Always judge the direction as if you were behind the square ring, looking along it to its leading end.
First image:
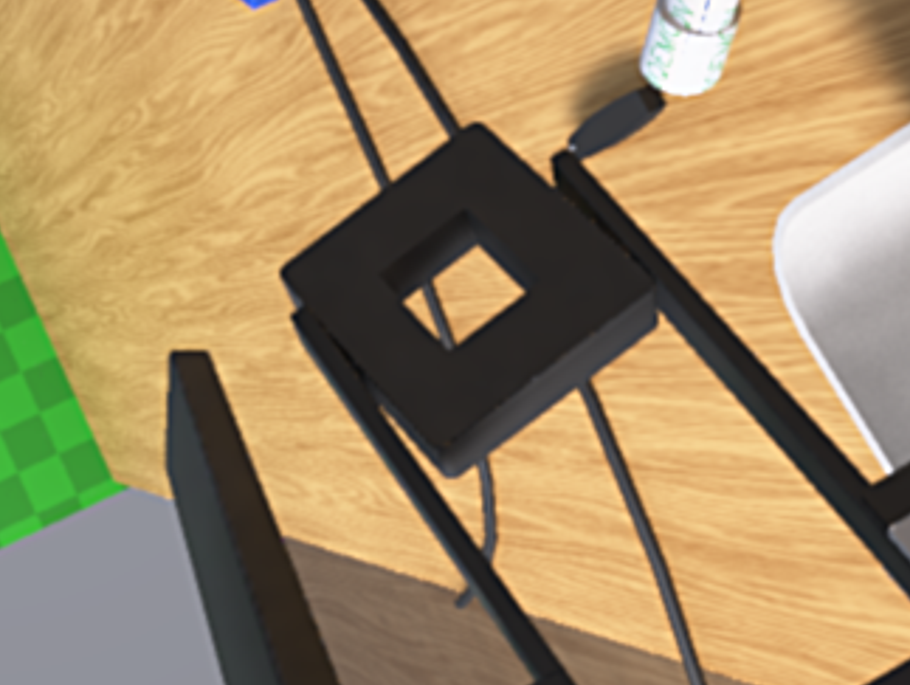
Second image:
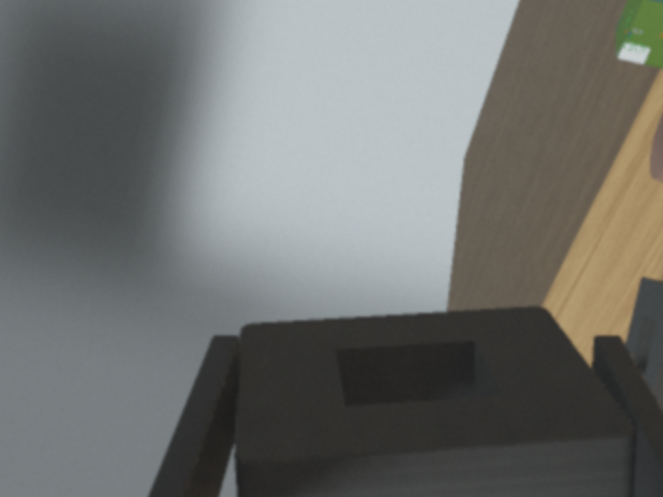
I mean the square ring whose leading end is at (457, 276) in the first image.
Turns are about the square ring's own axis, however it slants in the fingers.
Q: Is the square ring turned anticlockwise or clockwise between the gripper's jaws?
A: Clockwise
